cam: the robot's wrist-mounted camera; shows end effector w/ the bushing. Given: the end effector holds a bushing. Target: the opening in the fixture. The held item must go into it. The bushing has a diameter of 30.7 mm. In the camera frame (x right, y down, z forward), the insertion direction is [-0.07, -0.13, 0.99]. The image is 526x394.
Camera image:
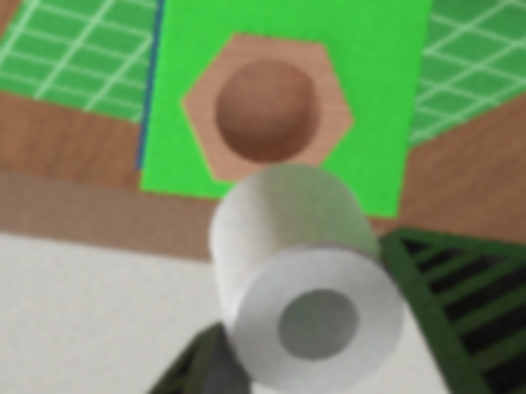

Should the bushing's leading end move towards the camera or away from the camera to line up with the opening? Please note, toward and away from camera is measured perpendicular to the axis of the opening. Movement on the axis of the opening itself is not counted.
Towards

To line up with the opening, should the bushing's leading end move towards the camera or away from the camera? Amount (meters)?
Towards, 0.001 m

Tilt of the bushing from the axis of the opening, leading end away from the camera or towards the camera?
Towards

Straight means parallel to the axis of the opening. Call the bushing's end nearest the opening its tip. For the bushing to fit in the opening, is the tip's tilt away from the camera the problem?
No

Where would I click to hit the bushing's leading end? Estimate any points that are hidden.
(288, 233)

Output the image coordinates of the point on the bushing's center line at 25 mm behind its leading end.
(312, 308)

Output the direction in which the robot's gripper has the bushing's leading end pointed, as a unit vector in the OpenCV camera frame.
[-0.13, -0.26, 0.96]

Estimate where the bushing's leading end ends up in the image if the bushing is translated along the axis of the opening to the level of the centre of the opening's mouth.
(256, 121)
